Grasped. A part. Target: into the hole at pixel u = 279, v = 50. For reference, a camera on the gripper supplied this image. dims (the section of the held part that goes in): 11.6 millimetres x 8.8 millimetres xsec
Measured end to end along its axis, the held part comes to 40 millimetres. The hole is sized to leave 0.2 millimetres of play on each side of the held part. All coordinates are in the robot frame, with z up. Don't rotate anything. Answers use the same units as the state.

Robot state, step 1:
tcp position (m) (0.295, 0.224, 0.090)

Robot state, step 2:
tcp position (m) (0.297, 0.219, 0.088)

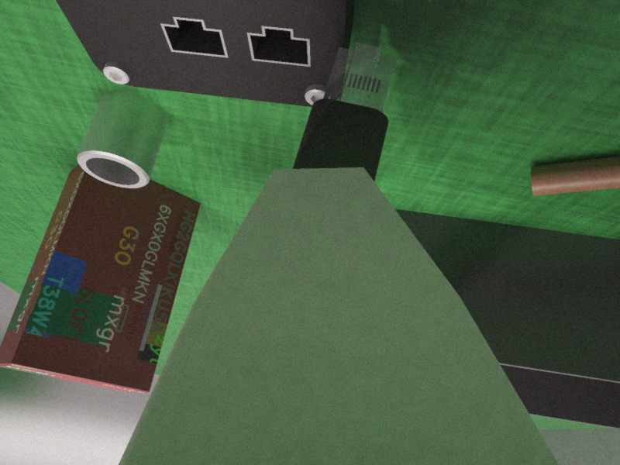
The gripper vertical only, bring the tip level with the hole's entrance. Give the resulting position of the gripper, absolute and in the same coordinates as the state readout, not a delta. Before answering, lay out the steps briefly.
Now at (0.297, 0.219, 0.088)
Move by (0.000, 0.000, -0.002)
x: 0.297 + 0.000 = 0.297
y: 0.219 + 0.000 = 0.219
z: 0.088 - 0.002 = 0.086
=> (0.297, 0.219, 0.086)
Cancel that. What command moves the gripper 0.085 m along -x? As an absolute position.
(0.212, 0.219, 0.088)
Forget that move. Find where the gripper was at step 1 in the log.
(0.295, 0.224, 0.090)
